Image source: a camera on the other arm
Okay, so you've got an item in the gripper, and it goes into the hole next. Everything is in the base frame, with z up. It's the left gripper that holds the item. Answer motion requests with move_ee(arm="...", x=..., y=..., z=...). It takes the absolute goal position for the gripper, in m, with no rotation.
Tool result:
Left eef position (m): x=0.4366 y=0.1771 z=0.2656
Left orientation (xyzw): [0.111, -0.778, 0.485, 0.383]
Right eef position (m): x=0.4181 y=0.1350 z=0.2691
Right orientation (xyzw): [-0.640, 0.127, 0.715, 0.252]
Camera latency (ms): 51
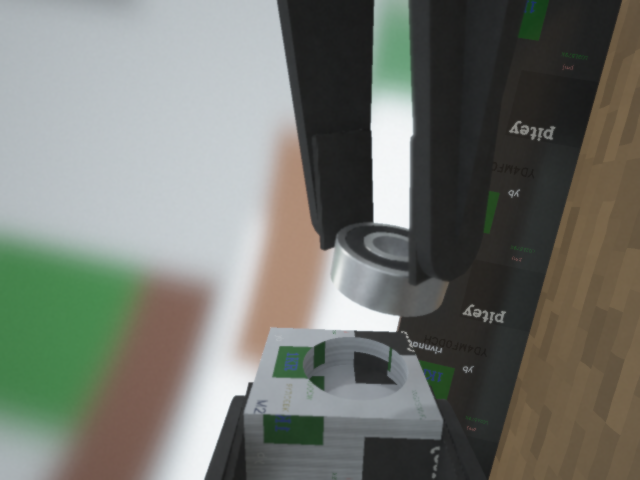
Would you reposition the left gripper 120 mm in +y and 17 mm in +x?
move_ee(arm="left", x=0.4536, y=0.2971, z=0.2656)
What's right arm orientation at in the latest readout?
[-0.640, 0.127, 0.715, 0.252]
